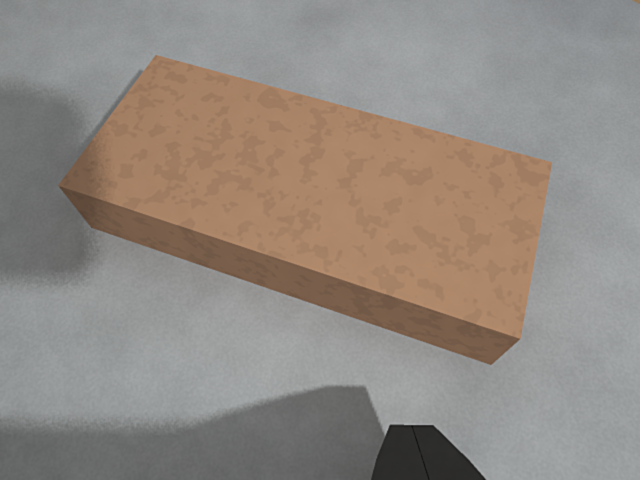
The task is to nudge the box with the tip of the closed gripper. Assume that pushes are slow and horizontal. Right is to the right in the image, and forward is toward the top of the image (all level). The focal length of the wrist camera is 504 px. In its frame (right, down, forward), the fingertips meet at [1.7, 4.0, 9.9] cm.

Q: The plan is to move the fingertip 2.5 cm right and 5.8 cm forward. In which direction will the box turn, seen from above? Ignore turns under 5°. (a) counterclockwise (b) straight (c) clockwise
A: a

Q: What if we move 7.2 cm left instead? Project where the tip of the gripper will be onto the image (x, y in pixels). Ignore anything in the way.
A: [42, 443]

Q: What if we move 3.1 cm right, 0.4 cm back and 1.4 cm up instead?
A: [606, 458]
